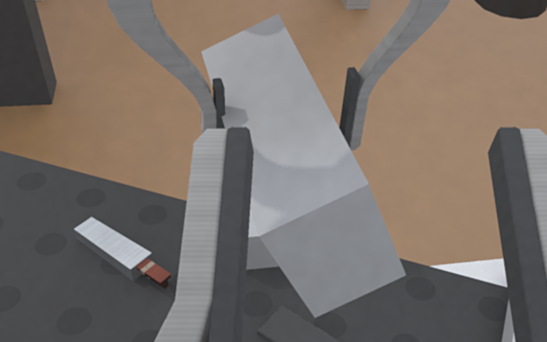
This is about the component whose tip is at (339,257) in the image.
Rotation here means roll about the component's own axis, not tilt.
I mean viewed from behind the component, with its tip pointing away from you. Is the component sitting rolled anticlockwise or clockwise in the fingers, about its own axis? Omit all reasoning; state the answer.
clockwise
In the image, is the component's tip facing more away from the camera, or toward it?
toward
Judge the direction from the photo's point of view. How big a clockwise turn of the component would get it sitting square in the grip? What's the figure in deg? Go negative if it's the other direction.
24
